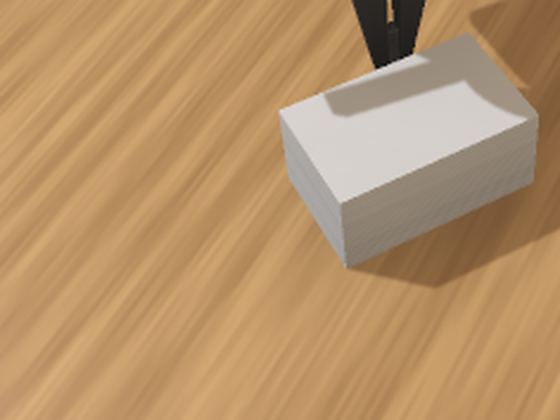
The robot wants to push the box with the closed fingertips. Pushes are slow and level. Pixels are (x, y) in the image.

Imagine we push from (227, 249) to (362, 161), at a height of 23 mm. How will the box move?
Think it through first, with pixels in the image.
In the image, it goes mostly right.
The center of mass is at (408, 147). Projected to the push's height, it's at (408, 133).
The push's line passes through the center of mass.
Pushing right, through the center of mass, slides it with almost no turn.
Answer: It slides along with almost no turn.
